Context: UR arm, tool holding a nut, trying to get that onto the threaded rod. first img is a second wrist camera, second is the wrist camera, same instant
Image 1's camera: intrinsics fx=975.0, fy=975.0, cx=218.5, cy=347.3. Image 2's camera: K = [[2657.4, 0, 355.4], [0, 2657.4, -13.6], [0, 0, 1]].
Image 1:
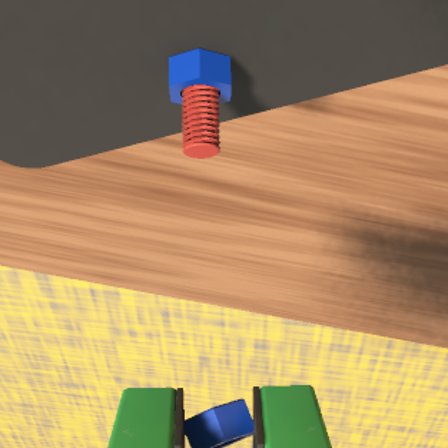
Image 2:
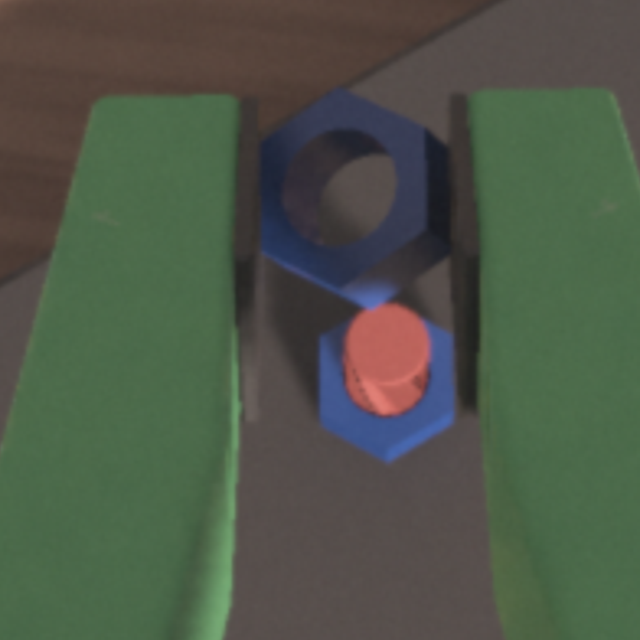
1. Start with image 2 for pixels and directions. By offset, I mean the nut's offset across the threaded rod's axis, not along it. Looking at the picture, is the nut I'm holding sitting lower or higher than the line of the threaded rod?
lower

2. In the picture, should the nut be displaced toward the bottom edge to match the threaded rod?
No

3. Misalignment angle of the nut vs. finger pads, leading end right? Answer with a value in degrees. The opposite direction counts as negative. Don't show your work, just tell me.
+20

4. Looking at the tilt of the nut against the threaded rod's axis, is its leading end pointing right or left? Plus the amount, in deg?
Right, 20°

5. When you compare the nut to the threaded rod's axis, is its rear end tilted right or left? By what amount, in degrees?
Left, 20°

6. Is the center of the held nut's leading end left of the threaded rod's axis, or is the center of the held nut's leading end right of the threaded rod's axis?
Left

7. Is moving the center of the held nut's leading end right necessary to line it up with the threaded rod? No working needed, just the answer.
Yes
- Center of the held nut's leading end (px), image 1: (212, 411)
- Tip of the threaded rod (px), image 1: (201, 152)
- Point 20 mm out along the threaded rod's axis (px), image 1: (203, 276)
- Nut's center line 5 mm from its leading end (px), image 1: (224, 443)
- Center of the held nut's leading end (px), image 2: (372, 211)
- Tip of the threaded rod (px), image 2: (387, 343)
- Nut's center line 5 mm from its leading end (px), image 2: (339, 187)
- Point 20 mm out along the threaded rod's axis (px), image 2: (389, 269)
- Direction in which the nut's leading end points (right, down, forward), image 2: [0.35, 0.33, 0.88]
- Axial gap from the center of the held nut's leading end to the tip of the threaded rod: 0.041 m
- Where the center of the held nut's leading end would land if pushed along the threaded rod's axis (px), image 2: (371, 374)
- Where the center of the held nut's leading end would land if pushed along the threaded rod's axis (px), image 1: (208, 146)
